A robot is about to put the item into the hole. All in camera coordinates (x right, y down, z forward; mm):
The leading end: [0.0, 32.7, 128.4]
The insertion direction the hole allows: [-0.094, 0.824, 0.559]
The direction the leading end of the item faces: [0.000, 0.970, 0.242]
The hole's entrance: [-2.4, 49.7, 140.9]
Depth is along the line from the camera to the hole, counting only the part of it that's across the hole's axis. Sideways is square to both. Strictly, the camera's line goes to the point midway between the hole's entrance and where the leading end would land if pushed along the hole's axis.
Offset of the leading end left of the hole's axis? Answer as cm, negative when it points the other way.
-0.05

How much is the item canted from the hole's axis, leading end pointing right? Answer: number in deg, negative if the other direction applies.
+7

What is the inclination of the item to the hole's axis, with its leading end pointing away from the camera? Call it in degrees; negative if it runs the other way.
-20

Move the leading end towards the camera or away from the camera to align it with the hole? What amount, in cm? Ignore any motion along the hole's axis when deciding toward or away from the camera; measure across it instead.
Away, 0.07 cm
